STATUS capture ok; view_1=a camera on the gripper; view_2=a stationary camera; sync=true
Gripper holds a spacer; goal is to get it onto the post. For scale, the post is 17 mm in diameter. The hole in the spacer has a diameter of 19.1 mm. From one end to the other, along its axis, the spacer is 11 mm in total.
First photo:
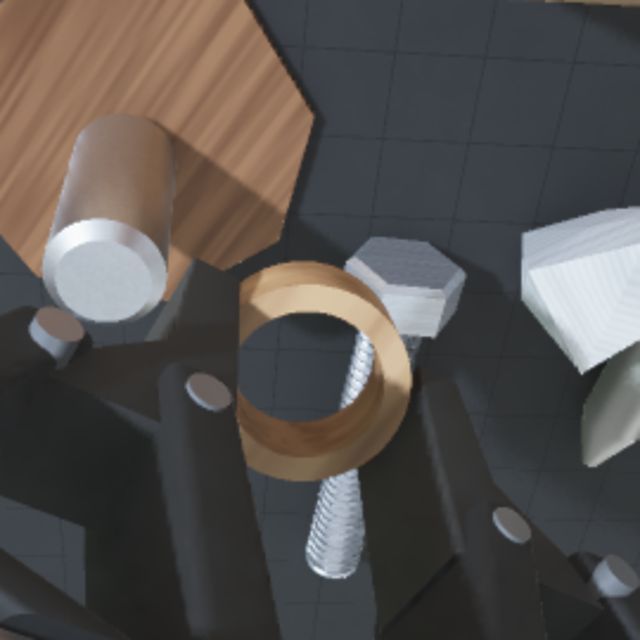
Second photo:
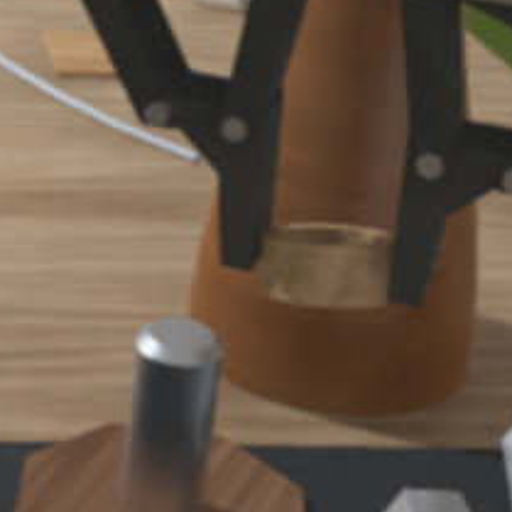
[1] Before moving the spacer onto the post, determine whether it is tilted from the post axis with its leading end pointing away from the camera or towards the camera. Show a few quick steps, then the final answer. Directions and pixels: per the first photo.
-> Leading end at [301, 355]
10 mm back along its center line: [305, 382]
If it were straight, that would be at [306, 402]
The difference has a component of 18.1 px towards the camera
At about 6.46 px/mm, that's 18.1 / 6.46 = 2.8 mm
Its tail end leans asin(2.8 / 10) = 16° that way, so its leading end points away from the camera
Answer: away
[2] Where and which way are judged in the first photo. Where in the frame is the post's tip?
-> [103, 282]
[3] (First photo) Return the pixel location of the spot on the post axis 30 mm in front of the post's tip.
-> [78, 421]
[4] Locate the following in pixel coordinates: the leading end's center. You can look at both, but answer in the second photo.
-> [327, 294]
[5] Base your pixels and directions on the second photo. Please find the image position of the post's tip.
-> [181, 334]
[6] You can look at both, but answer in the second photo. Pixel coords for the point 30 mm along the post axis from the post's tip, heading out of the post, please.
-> [197, 191]
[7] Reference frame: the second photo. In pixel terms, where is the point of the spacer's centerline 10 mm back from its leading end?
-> [328, 242]
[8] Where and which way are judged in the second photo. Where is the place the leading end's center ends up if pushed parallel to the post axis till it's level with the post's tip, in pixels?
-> [319, 346]
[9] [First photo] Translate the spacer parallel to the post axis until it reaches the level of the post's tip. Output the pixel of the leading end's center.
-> [296, 309]
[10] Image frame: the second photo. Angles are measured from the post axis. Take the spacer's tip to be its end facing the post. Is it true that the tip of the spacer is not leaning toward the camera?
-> No
